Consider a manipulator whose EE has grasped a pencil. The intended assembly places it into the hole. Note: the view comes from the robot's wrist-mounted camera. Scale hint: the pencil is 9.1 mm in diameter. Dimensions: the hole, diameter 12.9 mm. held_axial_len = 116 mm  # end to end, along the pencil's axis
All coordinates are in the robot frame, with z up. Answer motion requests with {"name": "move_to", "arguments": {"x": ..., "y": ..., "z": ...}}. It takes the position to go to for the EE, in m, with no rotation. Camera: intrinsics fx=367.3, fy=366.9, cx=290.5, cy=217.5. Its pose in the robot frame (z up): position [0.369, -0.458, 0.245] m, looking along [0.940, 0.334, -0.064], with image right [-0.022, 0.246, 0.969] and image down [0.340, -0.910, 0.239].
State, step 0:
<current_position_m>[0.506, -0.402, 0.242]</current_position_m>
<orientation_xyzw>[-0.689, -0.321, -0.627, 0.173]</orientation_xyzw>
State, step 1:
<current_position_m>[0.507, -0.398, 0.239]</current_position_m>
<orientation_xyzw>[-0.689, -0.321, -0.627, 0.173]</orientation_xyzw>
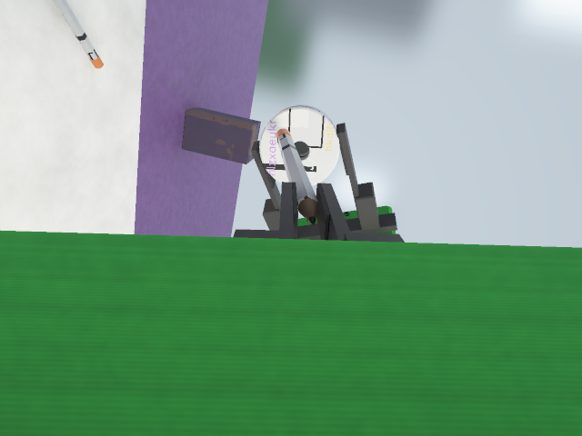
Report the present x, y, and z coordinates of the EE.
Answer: [0.507, -0.398, 0.239]
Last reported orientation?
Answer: [-0.689, -0.321, -0.627, 0.173]
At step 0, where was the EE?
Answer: [0.506, -0.402, 0.242]
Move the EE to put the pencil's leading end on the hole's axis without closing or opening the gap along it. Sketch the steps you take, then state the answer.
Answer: Now at [0.507, -0.398, 0.239]
Move by [0.007, -0.007, 0.012]
x: 0.507 + 0.007 = 0.514
y: -0.398 - 0.007 = -0.405
z: 0.239 + 0.012 = 0.251
Answer: {"name": "move_to", "arguments": {"x": 0.514, "y": -0.405, "z": 0.251}}
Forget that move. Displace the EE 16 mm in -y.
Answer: {"name": "move_to", "arguments": {"x": 0.507, "y": -0.414, "z": 0.239}}
